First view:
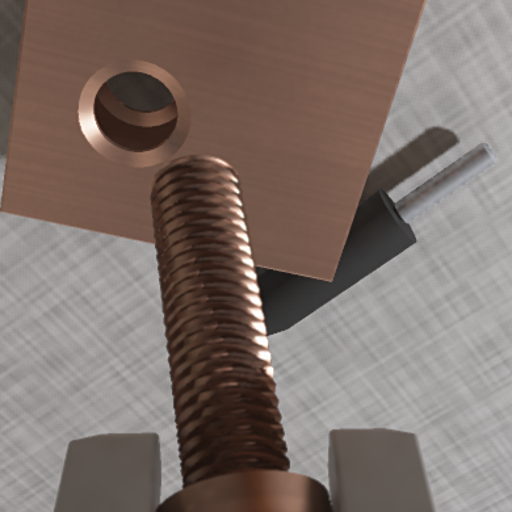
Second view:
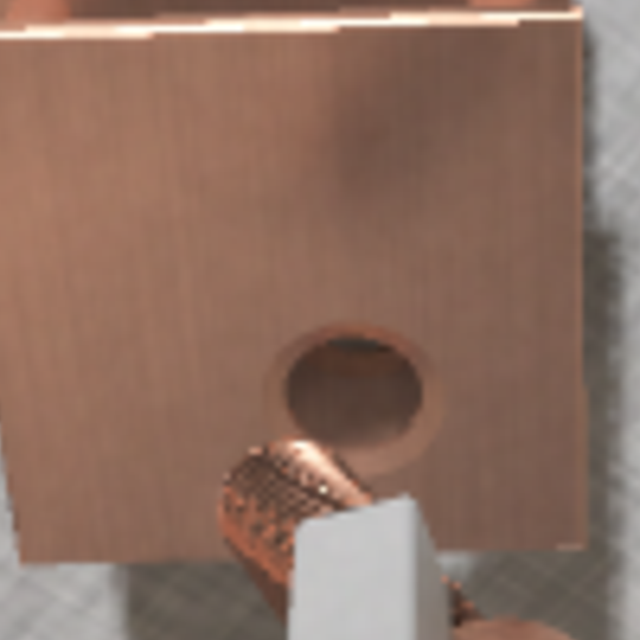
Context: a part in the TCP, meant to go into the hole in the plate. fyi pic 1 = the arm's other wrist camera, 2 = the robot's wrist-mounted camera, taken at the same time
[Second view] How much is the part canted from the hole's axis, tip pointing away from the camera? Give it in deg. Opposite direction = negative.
15

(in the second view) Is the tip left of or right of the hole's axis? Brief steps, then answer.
Tip at (285, 503), hole at (353, 401)
Gap along the axis ≈ 24.8 mm
Pushed straight in, it lands at (301, 316)
Its miss has a component of 57.3 px left
Scale that way ≈ 12.84 px/mm
Offset = 57.3 / 12.84 = 4.5 mm
So: Left

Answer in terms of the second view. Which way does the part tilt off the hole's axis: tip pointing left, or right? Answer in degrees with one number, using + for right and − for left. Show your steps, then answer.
Tip at (285, 503)
10 mm back along its center line: (328, 557)
If it were straight, that would be at (277, 593)
The difference has a component of 48.7 px right
At about 15.37 px/mm, that's 48.7 / 15.37 = 3.2 mm
Its tail end leans asin(3.2 / 10) = 19° that way, so its tip points left
So: -19

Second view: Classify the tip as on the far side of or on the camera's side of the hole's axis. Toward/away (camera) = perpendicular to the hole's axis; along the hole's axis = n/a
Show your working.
The second view: tip at (285, 503), hole at (353, 401)
The first view: tip at (194, 184), hole at (134, 115)
Let g be the gap along the axis, d the offset away from the second view's camera, and s the offset to the right in the second view
s ≈ -4.5 mm
In the second view it looks 7.2 mm out along the axis: 0.55 g + 0.84 d + 0.02 s = 7.2
In the first view it looks 7.9 mm across the axis (right is positive): -1.0 d - 0.08 s = 7.9
Solving: g = 24.8 mm, d = -7.5 mm
So: Camera's side
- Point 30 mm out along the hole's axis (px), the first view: (110, 218)
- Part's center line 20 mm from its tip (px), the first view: (216, 337)
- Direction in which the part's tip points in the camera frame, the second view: [-0.34, -0.36, 0.87]
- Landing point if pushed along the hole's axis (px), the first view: (201, 104)

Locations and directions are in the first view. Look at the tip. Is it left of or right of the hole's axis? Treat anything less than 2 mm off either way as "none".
Right

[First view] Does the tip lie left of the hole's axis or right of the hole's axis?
Right
